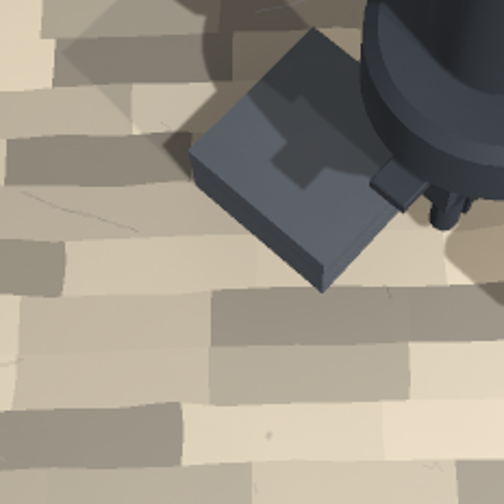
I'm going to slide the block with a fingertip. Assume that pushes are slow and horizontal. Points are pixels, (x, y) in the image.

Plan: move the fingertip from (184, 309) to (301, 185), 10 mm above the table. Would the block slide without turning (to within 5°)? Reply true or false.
true
